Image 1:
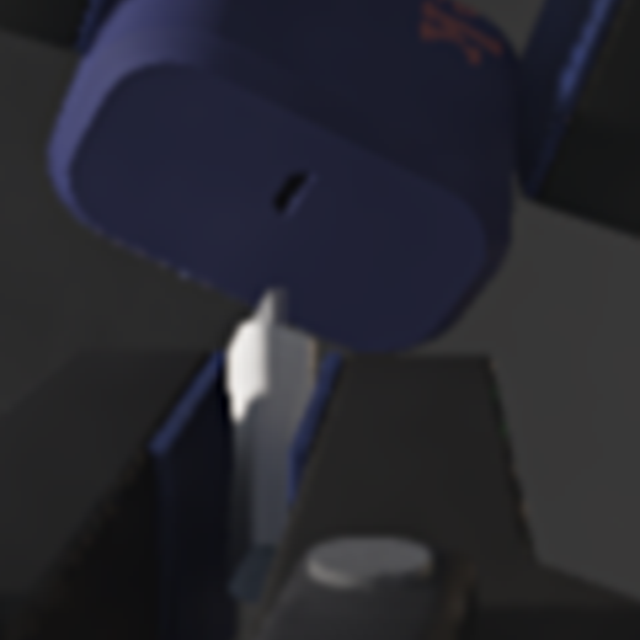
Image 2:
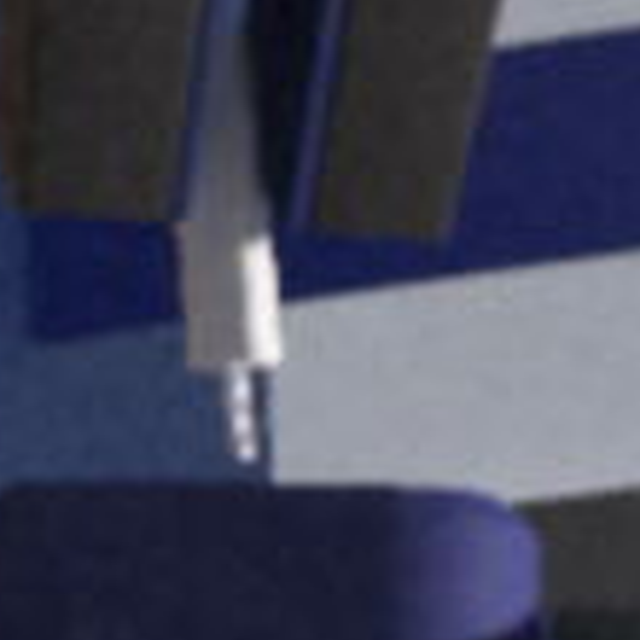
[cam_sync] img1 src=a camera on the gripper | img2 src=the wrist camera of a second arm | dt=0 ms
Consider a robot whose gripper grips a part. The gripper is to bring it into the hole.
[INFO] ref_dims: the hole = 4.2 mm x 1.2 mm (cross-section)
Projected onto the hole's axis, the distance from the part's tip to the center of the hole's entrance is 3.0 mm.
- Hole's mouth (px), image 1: (290, 192)
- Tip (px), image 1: (269, 305)
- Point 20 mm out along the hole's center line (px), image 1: (249, 379)
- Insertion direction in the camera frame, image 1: [0.05, -0.65, 0.76]
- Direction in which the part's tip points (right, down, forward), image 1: [-0.10, -0.62, 0.78]
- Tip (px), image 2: (243, 458)
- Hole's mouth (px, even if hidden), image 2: (250, 492)
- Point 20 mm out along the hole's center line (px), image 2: (268, 173)
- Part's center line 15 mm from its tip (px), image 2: (223, 230)
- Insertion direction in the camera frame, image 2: [-0.04, 1.00, -0.03]
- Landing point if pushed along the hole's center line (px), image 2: (241, 505)
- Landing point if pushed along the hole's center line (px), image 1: (274, 279)

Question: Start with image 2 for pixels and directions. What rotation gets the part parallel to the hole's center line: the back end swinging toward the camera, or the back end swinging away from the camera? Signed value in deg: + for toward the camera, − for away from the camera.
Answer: -5

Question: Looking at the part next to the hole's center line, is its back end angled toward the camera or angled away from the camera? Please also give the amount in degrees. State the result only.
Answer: 5° toward

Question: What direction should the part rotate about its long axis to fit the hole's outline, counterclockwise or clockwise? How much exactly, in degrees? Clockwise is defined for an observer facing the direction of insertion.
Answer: Unclear from this view: somewhere between 22° clockwise and 7° counterclockwise. A closer look or another angle would help.

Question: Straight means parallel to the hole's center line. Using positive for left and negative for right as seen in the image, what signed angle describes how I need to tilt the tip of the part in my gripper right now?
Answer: 8°

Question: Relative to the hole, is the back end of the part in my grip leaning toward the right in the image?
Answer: No

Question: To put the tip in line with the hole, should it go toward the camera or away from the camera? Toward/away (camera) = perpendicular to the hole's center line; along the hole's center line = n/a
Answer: Toward

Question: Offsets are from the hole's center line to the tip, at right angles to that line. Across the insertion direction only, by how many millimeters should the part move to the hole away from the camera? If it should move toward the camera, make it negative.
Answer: -8.4 mm

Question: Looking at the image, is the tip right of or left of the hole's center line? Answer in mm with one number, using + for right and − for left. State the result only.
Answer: -0.6

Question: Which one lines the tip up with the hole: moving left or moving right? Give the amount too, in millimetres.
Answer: 0.6 mm right

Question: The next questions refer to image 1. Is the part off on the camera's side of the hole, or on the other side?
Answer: the other side

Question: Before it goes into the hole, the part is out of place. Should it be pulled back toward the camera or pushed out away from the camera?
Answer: Pulled back
